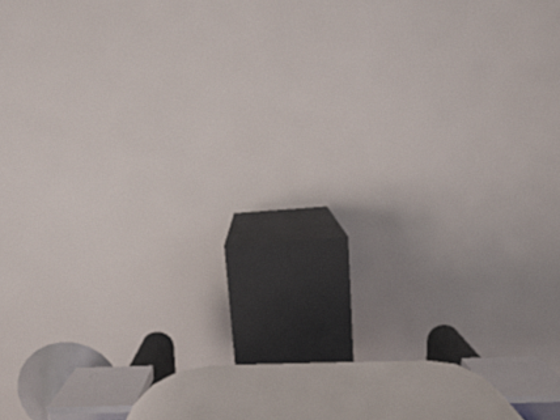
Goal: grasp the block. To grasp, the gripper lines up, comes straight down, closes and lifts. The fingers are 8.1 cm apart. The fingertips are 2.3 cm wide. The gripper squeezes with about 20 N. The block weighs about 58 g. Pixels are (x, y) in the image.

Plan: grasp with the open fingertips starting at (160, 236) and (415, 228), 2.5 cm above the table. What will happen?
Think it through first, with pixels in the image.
Way in: clear.
The fingers overlap it by 1.8 cm from their tips.
Width at the pads: 3.4 cm
Once gripped, the pads press on it head-on.
Weight: about 58 g
Center of mass: (287, 285), 1.7 cm horizontally from the middle of where it's gripped
The pads can hold that.
Answer: It's held firmly, and lifts cleanly.
